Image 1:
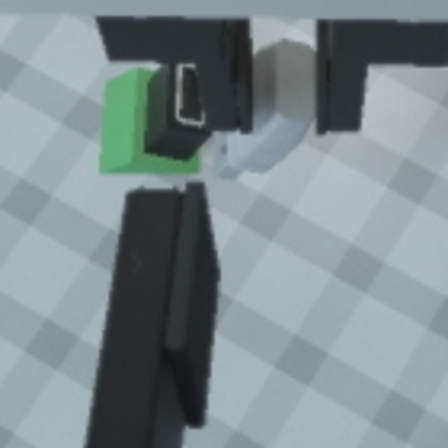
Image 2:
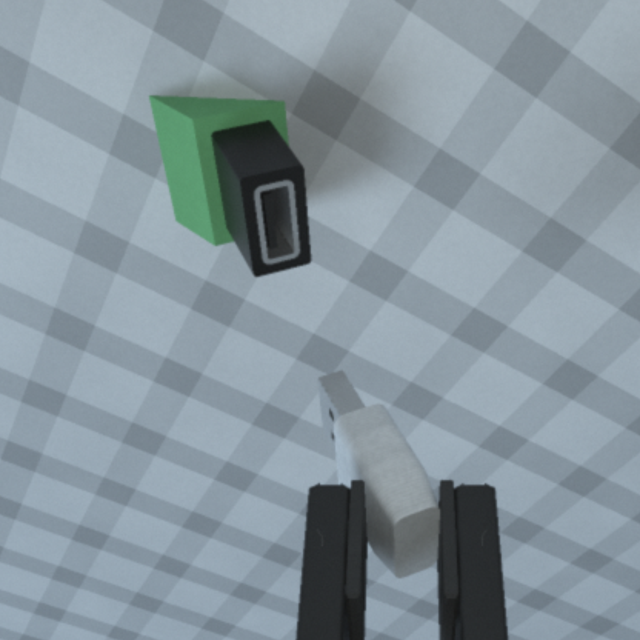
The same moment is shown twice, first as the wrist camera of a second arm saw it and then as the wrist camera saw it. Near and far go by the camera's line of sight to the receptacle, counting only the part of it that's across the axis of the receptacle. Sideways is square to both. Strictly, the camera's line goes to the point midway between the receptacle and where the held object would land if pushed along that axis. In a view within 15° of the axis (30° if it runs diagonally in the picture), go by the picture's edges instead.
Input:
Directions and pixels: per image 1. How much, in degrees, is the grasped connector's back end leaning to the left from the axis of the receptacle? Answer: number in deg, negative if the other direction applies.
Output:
0
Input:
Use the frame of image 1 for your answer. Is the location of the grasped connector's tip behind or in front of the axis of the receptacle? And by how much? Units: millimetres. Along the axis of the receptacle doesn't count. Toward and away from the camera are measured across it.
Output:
In front, 17 mm
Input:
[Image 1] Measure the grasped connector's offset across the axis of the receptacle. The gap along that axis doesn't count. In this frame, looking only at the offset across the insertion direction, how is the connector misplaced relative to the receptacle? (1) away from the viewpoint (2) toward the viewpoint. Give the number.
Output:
2
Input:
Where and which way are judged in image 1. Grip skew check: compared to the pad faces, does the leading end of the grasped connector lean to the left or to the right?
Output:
Left
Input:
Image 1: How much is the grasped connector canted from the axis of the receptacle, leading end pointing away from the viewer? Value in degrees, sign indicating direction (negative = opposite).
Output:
0
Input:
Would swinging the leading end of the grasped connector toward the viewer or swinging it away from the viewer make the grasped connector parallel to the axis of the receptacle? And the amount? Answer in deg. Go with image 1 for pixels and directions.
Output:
0°
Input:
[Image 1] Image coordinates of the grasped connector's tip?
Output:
[224, 150]
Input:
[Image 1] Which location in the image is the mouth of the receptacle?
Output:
[191, 93]
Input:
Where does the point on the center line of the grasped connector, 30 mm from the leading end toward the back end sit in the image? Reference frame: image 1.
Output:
[289, 87]
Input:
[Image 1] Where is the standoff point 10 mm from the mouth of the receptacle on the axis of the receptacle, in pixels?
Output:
[208, 74]
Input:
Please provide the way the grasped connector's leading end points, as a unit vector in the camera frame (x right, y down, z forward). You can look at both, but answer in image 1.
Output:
[-0.48, 0.29, 0.83]
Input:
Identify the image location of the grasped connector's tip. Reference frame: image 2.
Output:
[332, 399]
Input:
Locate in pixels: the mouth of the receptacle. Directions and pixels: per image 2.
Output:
[277, 223]
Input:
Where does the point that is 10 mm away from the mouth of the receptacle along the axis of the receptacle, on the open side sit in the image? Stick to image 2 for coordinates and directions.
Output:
[299, 258]
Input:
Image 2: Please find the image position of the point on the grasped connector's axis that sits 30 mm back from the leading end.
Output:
[408, 530]
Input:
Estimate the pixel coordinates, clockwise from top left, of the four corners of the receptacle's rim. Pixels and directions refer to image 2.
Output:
[259, 191], [288, 185], [294, 253], [267, 259]
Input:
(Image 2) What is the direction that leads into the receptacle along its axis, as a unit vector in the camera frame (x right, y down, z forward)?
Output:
[-0.41, -0.73, 0.55]
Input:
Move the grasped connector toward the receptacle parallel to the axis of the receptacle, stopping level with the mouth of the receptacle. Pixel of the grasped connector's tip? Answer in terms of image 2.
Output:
[290, 327]
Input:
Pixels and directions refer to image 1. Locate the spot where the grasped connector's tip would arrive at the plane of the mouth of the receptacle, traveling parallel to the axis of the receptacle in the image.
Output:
[188, 185]
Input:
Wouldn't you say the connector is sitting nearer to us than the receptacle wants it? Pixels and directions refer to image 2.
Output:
No
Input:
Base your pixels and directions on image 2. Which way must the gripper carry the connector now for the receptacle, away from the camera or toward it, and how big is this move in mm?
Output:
Toward the camera, 20 mm.
